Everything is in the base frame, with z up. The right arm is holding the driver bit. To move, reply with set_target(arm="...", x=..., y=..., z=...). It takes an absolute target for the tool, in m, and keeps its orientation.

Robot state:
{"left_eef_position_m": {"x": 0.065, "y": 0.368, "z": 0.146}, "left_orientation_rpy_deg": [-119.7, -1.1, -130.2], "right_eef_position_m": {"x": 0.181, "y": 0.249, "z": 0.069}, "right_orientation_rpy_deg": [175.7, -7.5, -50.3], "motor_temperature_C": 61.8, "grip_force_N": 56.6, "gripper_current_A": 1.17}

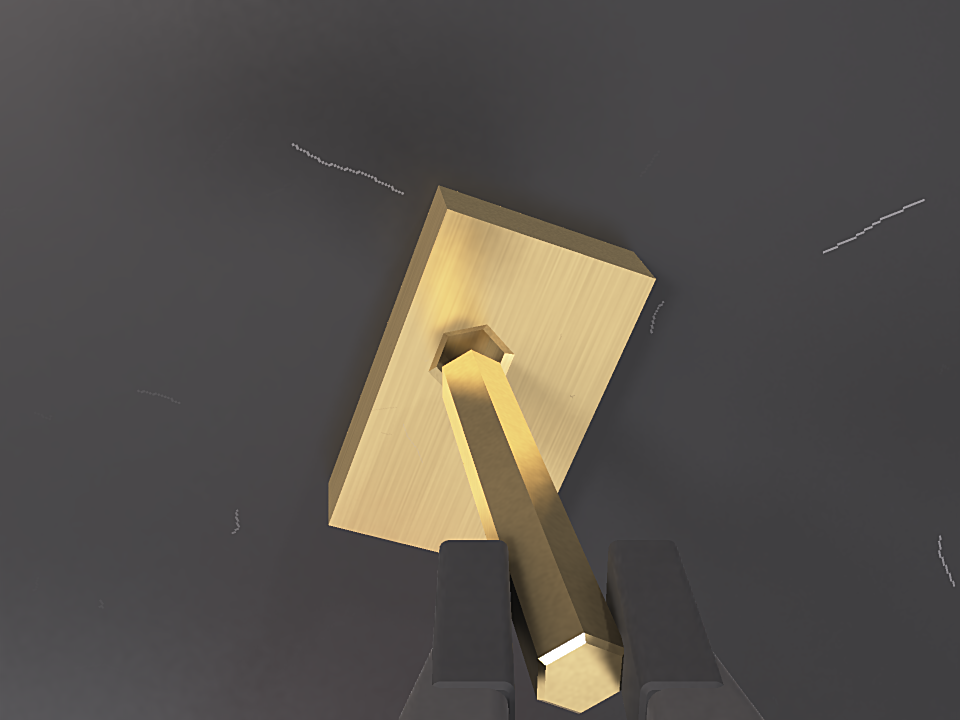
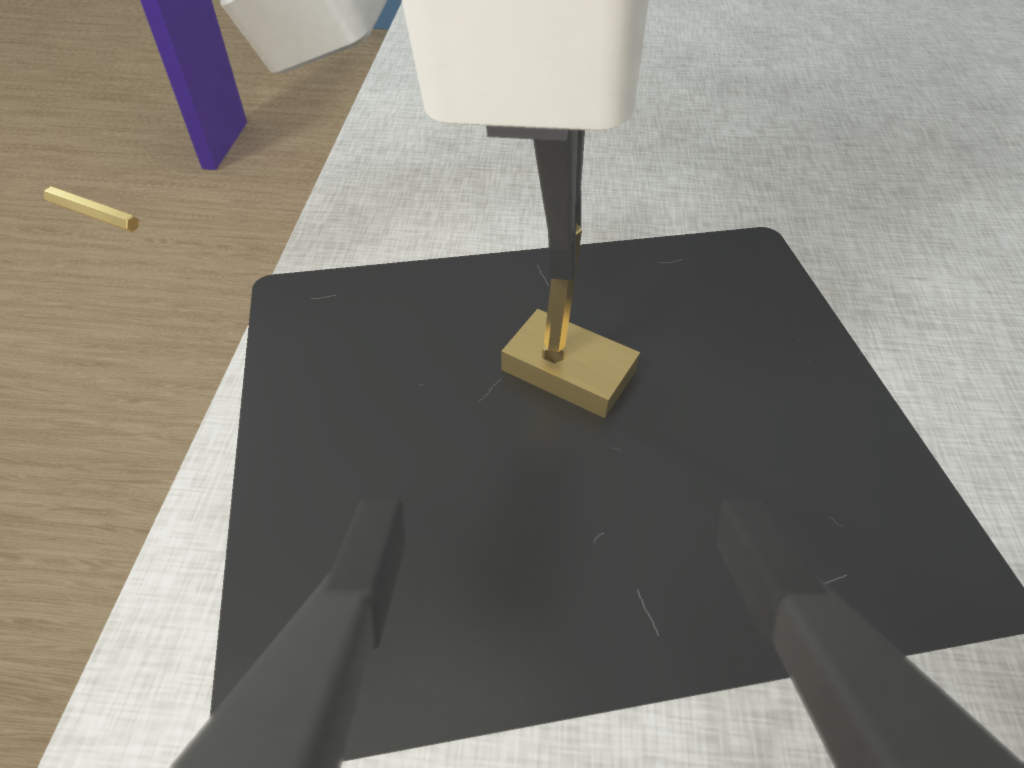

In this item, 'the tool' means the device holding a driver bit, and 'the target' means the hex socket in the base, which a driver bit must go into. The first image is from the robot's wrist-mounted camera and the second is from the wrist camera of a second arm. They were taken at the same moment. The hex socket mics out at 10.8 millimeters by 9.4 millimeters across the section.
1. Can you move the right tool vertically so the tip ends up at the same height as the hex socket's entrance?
set_target(arm="right", x=0.181, y=0.249, z=0.063)

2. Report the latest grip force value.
56.6 N
